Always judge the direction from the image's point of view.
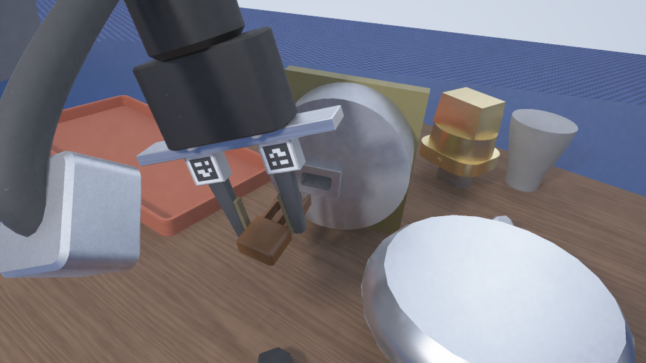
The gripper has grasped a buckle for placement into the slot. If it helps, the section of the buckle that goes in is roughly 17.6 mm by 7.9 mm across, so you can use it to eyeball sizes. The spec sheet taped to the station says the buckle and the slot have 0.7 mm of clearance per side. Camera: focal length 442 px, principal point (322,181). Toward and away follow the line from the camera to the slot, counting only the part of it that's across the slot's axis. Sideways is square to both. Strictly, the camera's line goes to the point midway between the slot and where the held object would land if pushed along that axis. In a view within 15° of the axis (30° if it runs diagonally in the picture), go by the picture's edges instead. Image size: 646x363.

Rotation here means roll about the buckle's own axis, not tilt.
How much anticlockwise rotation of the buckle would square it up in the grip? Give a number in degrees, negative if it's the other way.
19
